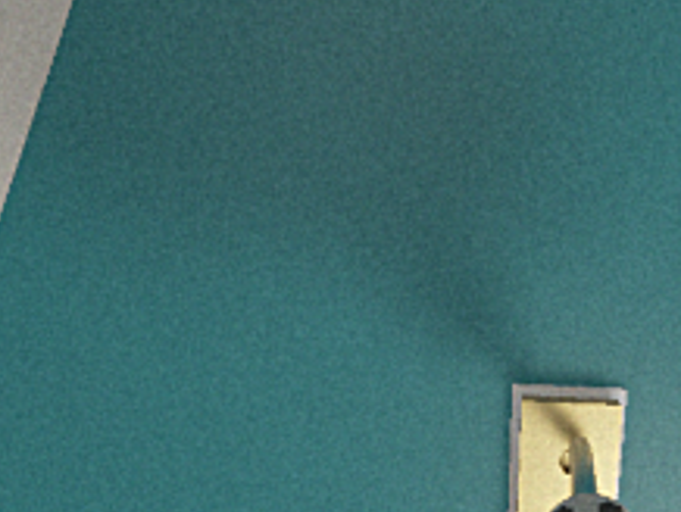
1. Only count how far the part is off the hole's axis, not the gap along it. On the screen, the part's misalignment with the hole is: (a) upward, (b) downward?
(a) upward
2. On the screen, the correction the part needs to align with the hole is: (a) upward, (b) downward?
(b) downward
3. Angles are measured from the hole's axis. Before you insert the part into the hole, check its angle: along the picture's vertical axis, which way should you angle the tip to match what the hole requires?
Down
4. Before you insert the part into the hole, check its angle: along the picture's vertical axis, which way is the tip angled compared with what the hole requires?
Up
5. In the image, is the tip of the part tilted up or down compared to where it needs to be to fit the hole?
up
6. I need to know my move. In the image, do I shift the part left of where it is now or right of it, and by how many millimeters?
Left of it, 1.5 mm
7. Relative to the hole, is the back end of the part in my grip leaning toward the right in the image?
No
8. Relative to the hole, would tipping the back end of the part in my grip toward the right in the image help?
Yes
